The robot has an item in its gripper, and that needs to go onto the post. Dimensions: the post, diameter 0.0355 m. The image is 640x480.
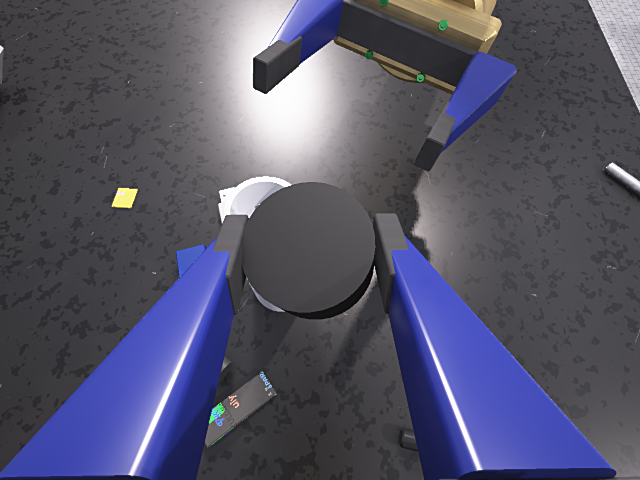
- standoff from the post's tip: 18 mm
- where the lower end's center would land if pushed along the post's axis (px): [316, 278]
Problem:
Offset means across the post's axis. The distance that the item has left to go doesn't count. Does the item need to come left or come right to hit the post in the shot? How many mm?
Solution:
Left, 17 mm
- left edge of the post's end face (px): [224, 215]
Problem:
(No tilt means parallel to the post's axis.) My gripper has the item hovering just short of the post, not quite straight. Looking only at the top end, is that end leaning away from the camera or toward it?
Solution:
Toward the camera.
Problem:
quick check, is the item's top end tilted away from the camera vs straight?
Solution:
no
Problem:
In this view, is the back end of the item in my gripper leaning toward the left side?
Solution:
Yes
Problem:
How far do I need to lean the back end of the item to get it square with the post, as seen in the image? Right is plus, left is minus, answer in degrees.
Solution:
9°
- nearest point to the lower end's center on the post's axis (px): [257, 185]
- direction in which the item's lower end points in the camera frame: [0.13, 0.31, 0.94]
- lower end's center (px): [316, 261]
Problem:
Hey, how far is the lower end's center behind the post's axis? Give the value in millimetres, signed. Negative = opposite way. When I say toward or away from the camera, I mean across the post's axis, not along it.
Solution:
-36
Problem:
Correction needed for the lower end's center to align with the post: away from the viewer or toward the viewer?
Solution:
away
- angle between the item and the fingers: 54 degrees
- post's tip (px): [263, 208]
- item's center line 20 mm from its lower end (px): [306, 244]
